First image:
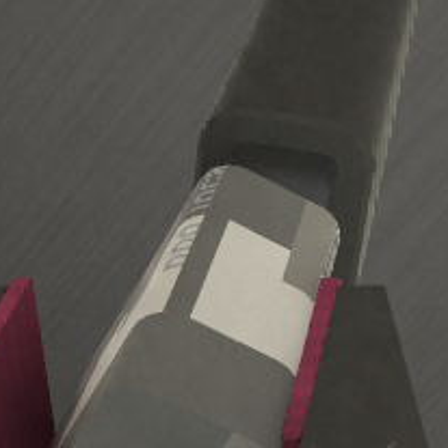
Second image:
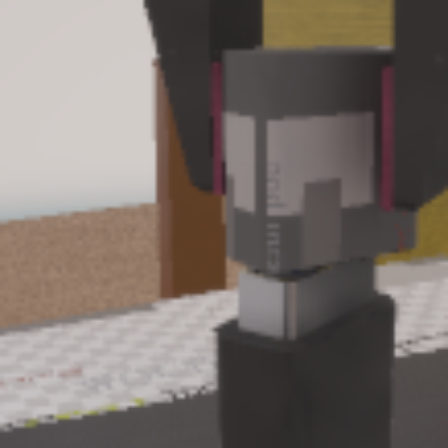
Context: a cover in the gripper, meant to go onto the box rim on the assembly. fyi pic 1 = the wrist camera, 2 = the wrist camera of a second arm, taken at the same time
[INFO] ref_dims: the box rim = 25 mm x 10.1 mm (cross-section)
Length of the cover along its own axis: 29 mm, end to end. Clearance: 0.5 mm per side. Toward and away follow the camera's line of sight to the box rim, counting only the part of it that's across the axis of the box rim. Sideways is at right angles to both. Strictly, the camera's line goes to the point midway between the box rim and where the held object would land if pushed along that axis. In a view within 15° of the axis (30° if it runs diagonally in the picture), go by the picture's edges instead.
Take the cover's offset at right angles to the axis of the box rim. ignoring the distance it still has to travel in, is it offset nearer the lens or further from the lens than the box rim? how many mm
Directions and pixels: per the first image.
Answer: nearer the lens, 1.2 mm
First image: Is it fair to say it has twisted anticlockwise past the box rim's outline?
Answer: No
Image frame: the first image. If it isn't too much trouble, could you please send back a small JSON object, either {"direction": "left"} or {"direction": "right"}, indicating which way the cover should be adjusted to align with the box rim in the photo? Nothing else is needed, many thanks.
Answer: {"direction": "right"}
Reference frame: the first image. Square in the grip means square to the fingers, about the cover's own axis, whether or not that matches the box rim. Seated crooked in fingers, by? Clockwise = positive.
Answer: +31°
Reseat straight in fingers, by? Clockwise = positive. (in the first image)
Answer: -31°
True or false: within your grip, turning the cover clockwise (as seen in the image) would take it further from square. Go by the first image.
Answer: True
